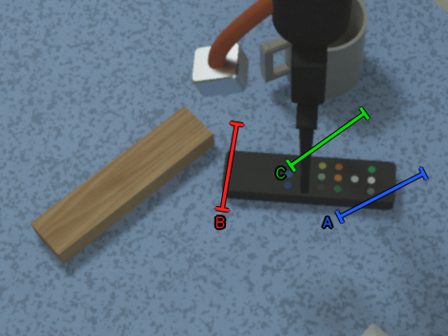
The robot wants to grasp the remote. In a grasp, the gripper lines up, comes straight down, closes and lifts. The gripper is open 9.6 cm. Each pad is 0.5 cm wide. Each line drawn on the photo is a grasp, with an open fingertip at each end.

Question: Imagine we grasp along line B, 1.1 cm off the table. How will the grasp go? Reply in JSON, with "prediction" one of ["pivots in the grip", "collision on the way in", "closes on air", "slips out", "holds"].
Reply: {"prediction": "holds"}
